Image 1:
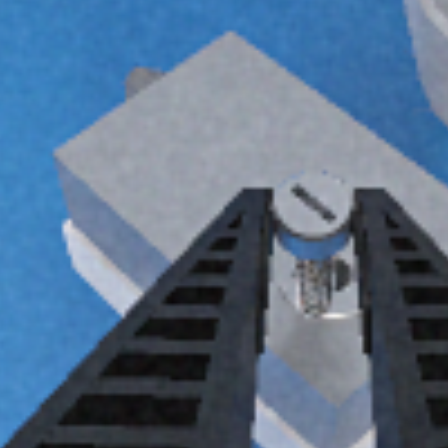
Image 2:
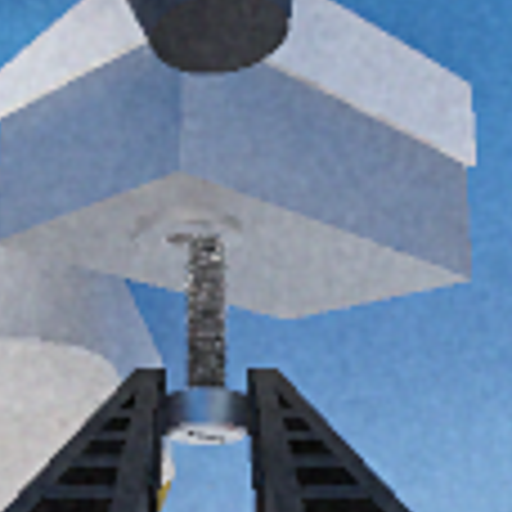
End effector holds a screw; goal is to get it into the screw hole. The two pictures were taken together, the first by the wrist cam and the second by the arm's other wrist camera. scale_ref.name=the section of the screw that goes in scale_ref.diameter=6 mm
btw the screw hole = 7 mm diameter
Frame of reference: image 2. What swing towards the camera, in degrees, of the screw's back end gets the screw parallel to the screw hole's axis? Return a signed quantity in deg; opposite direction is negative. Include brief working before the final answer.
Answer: If it were straight, the screw would be seen about 72° from end-on
It's seen about 67° from end-on
Its back end leans 72 - 67 = 5° towards the camera, so its leading end points away from the camera
=> -5
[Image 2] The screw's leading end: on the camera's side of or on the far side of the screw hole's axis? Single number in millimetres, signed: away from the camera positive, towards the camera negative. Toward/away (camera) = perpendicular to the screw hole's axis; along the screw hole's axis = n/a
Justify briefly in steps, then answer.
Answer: Image 2: leading end at [206, 241], screw hole at [187, 241]
Image 1: leading end at [313, 301], screw hole at [331, 272]
Let g be the gap along the axis, d the offset away from image 2's camera, and s the offset to the right in image 2
s ≈ 2.8 mm
In image 2 it looks 0.0 mm out along the axis: 0.95 g + 0.31 d = 0.0
In image 1 it looks -4.8 mm out along the axis: 0.55 g + 0.83 d - 0.02 s = -4.8
Solving: g = 2.4 mm, d = -7.3 mm
=> -7.3
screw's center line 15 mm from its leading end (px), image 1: [313, 254]
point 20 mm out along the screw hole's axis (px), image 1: [333, 198]
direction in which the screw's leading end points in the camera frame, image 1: [0.00, 0.55, 0.83]
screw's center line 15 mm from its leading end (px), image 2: [206, 339]
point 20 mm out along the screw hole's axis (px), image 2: [186, 369]
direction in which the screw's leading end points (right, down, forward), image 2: [0.00, -0.96, 0.28]
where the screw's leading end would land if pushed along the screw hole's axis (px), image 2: [206, 226]
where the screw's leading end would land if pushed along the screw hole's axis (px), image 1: [313, 309]
